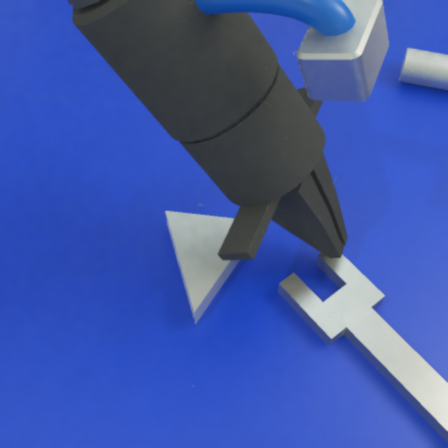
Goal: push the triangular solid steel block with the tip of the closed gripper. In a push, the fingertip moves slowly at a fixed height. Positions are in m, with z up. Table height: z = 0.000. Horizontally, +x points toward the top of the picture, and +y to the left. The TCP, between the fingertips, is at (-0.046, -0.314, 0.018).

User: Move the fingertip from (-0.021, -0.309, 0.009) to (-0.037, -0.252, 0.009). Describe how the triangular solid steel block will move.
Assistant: It slides, and turns counterclockwise by about 25° (seen from above).
